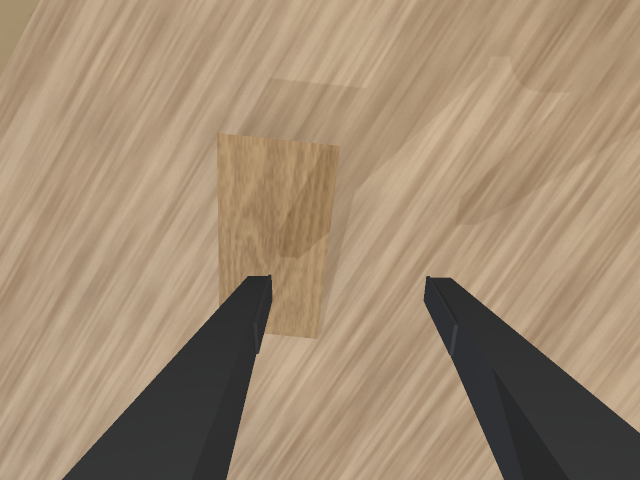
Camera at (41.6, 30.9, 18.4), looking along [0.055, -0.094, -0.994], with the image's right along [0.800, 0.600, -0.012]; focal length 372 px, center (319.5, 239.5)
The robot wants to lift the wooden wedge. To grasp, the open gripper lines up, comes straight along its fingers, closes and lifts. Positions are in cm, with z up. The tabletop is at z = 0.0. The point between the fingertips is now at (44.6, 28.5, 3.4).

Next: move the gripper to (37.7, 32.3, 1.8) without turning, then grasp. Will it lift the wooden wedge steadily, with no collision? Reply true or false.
false
